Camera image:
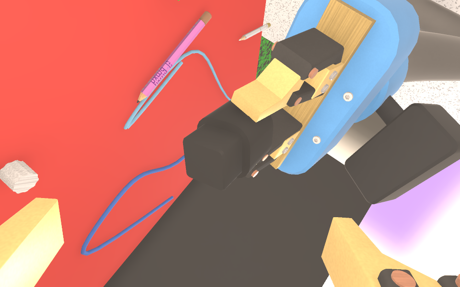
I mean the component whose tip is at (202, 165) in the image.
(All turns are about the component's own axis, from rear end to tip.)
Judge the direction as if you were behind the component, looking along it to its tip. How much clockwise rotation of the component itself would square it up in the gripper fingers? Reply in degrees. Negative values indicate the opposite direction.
-22

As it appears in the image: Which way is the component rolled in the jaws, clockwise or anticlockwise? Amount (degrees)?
22 degrees anticlockwise

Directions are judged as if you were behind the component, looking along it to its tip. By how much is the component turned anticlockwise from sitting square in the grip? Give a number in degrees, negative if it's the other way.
-22

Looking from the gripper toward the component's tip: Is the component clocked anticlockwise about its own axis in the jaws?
no
